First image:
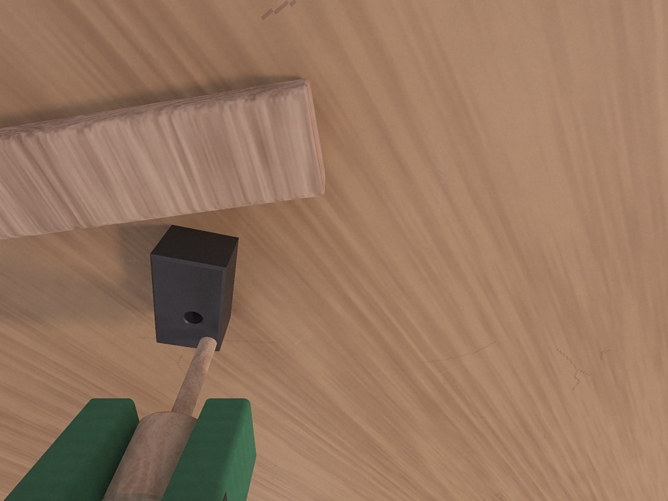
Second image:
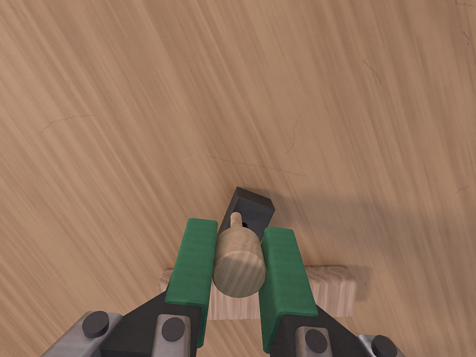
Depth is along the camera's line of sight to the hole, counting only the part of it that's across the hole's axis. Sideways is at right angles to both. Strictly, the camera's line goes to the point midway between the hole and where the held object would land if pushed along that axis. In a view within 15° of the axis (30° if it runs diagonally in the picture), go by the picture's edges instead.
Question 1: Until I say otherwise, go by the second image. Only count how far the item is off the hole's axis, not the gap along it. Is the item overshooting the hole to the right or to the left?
left
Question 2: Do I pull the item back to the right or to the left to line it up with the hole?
right
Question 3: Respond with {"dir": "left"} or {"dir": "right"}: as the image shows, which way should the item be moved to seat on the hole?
{"dir": "right"}
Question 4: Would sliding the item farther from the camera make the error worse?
No
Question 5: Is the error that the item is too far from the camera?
No
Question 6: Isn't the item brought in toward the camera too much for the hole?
Yes
